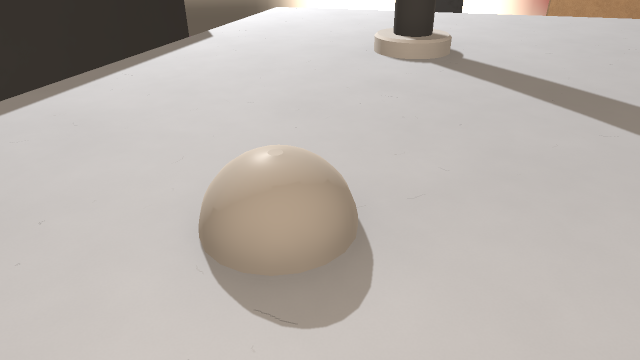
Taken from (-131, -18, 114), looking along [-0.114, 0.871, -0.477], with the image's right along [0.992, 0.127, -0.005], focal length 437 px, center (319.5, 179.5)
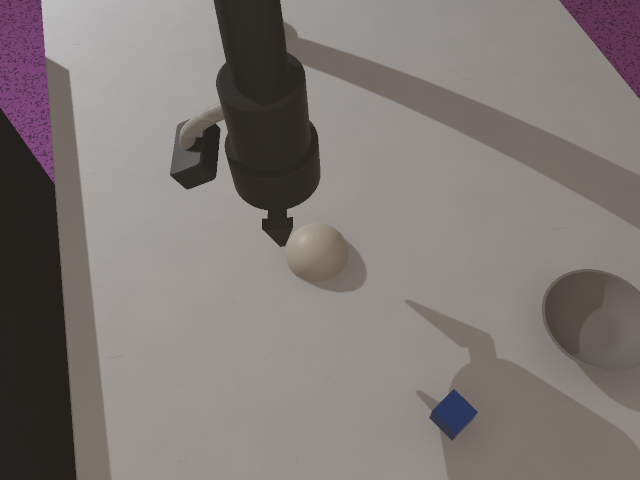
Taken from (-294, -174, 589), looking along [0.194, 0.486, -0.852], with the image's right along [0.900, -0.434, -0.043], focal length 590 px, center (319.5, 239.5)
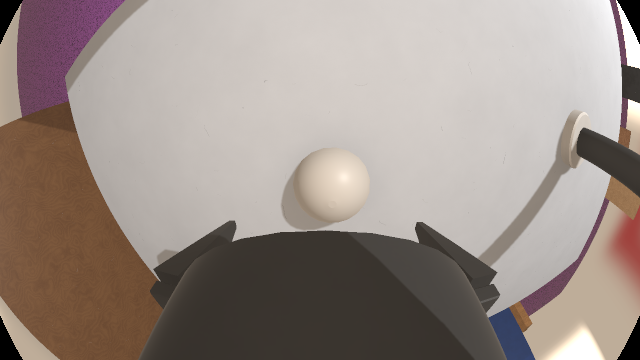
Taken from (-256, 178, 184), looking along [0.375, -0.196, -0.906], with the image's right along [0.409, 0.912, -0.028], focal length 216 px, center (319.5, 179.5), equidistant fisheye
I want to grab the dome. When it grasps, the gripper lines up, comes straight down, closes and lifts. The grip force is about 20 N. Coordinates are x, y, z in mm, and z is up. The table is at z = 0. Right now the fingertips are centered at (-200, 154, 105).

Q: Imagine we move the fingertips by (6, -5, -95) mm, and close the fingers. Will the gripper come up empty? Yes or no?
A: Yes

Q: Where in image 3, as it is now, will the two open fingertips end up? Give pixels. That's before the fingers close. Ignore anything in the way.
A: (273, 166) and (372, 166)

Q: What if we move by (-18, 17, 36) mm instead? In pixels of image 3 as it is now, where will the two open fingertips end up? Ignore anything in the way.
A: (204, 233) and (487, 229)

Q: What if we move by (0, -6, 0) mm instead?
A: (227, 226) and (405, 229)
